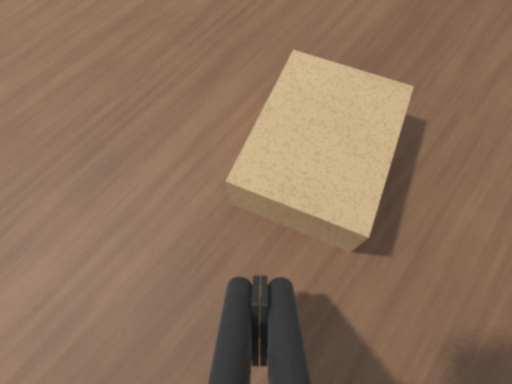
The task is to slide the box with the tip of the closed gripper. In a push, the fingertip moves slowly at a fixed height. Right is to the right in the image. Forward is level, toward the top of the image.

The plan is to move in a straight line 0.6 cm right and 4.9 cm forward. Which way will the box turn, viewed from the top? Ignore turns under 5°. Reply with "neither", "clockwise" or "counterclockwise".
clockwise

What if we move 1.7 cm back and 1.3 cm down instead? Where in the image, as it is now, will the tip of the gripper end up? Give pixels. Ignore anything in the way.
(260, 353)
